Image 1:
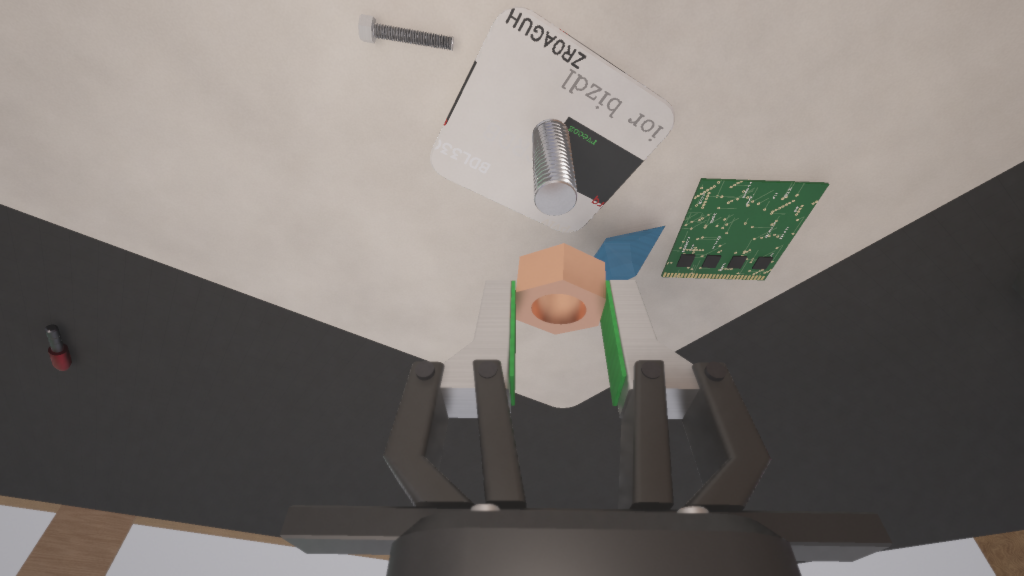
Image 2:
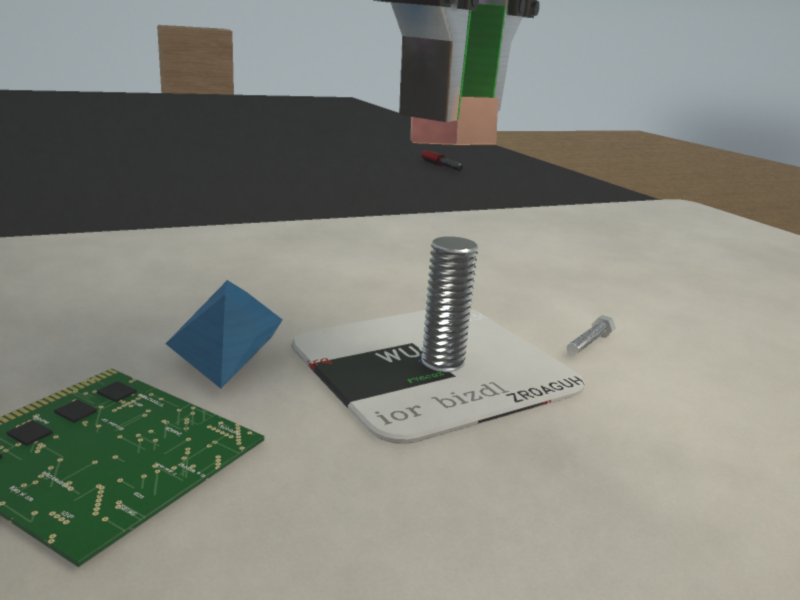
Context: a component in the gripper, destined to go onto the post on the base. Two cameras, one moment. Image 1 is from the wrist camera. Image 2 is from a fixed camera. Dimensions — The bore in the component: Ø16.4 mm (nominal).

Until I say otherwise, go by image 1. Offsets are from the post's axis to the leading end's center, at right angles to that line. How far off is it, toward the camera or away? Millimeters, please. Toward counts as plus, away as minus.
-4.4 mm
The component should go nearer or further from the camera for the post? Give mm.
Nearer, 4.4 mm.
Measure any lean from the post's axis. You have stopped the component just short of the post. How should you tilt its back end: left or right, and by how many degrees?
Right, 5.2°
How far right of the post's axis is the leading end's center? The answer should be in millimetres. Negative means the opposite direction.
-0.4
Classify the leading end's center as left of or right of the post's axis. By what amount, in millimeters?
Left, 0.4 mm
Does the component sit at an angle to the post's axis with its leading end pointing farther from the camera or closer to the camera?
Closer
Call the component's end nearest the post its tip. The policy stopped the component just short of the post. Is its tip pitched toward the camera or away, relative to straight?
Its tip is pitched toward the camera.
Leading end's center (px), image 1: (560, 273)
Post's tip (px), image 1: (555, 199)
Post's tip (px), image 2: (455, 242)
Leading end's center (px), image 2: (451, 142)
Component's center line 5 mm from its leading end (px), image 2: (452, 126)
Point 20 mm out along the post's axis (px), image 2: (461, 183)
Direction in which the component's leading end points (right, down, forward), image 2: [-0.02, 0.96, 0.27]
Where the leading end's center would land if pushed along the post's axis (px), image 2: (442, 240)
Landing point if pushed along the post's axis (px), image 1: (555, 209)
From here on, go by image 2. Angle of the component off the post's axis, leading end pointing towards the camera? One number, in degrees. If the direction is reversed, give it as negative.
+6.5
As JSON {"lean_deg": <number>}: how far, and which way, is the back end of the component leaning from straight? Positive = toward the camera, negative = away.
{"lean_deg": -6.5}
